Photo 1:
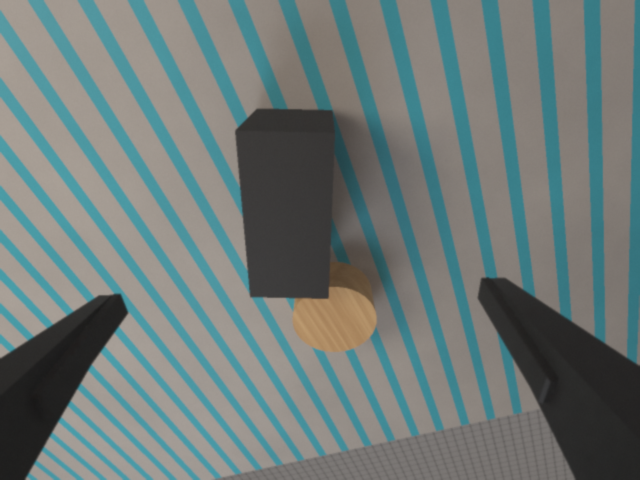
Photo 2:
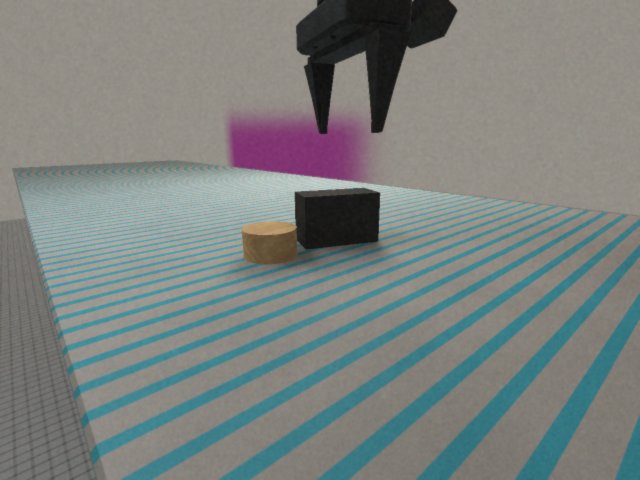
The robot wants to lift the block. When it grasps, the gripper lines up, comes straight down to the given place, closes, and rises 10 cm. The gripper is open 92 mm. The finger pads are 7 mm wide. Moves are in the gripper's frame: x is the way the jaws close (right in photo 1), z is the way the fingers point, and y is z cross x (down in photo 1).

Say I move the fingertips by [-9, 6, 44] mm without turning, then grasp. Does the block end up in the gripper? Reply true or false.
false

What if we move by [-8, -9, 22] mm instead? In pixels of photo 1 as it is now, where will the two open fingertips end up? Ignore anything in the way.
[126, 235] and [429, 219]

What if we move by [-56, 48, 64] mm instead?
[107, 302] and [295, 293]

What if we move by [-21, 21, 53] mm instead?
[151, 264] and [370, 253]

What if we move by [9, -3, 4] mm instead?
[162, 281] and [510, 265]

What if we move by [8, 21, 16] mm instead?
[193, 321] and [477, 309]

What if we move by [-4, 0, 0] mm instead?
[112, 303] and [464, 288]

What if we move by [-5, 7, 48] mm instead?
[177, 240] and [415, 228]
